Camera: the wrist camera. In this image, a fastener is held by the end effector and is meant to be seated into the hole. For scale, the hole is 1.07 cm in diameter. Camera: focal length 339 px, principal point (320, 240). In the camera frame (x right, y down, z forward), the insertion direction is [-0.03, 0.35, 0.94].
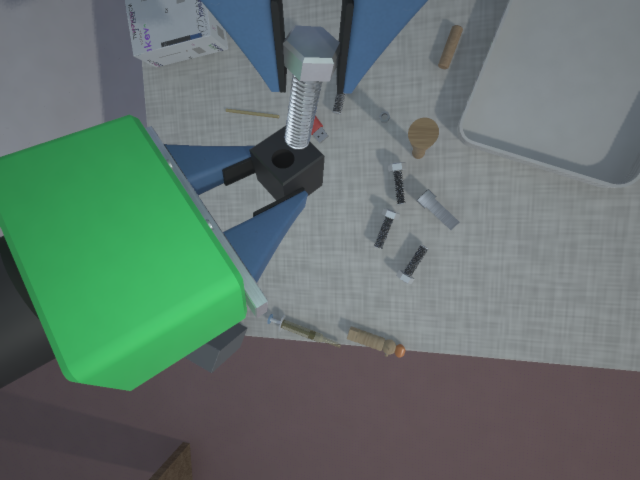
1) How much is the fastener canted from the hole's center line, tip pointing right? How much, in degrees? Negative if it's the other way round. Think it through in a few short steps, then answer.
Tip at (297, 140)
30 mm back along its center line: (308, 73)
If it were straight, that would be at (293, 79)
The difference has a component of 15.1 px right
At about 3.21 px/mm, that's 15.1 / 3.21 = 4.7 mm
Its back end leans asin(4.7 / 30) = 9° that way, so its tip points left
Answer: -9
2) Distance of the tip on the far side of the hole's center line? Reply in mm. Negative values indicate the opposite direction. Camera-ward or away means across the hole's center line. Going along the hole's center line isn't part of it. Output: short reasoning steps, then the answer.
Tip at (297, 140), hole at (283, 158)
Gap along the axis ≈ 23.7 mm
Pushed straight in, it lands at (298, 172)
Its miss has a component of 14.8 px towards the camera
Scale that way ≈ 1.87 px/mm
Offset = 14.8 / 1.87 = 7.9 mm
Answer: -7.9
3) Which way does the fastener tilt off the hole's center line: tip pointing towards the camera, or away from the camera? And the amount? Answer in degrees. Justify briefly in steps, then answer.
Tip at (297, 140)
30 mm back along its center line: (308, 73)
If it were straight, that would be at (293, 79)
The difference has a component of 6.0 px away from the camera
At about 2.48 px/mm, that's 6.0 / 2.48 = 2.4 mm
Its back end leans asin(2.4 / 30) = 5° that way, so its tip points towards the camera
Answer: Towards, 5 degrees
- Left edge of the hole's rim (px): (271, 159)
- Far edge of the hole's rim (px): (282, 149)
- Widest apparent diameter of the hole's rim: 23 px
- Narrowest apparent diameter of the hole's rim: 20 px
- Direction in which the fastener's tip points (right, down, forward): [-0.18, 0.43, 0.88]
